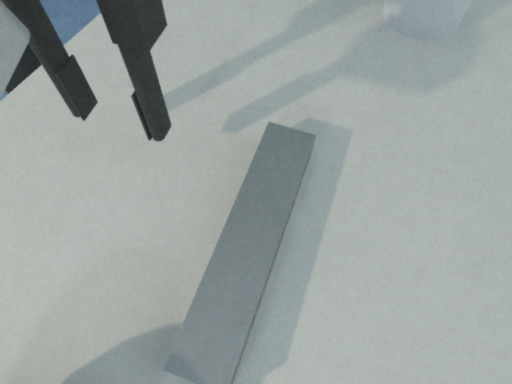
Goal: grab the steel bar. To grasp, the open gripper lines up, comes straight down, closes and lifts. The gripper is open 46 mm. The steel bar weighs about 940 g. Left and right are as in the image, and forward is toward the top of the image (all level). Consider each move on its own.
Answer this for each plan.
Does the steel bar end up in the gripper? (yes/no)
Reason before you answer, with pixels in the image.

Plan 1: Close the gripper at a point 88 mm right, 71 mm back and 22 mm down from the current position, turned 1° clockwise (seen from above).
Open fingertips: [220, 223] and [290, 246]
Their height above the table: 8 mm
Way in: clear.
The fingers overlap it by 13 mm from their tips.
Width at the pads: 33 mm
Once gripped, the pads press on it head-on.
Weight: about 940 g
Center of mass: [251, 241], 6 mm horizontally from the middle of where it's gripped
The pads can hold that.
Answer: yes

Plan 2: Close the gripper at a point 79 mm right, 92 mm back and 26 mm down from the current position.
Open fingertips: [205, 257] and [276, 281]
Their height above the table: 4 mm
Way in: clear.
The fingers overlap it by 17 mm from their tips.
Width at the pads: 33 mm
Once gripped, the pads press on it head-on.
Weight: about 940 g
Center of mass: [251, 241], 17 mm horizontally from the middle of where it's gripped
The pads can hold that.
Answer: yes

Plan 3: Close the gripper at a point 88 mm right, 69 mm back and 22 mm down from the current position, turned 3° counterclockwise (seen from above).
Open fingertips: [220, 221] and [290, 241]
Their height above the table: 8 mm
Way in: clear.
The fingers overlap it by 13 mm from their tips.
Width at the pads: 34 mm
Once gripped, the pads press on it head-on.
Weight: about 940 g
Center of mass: [251, 241], 8 mm horizontally from the middle of where it's gripped
The pads can hold that.
Answer: yes
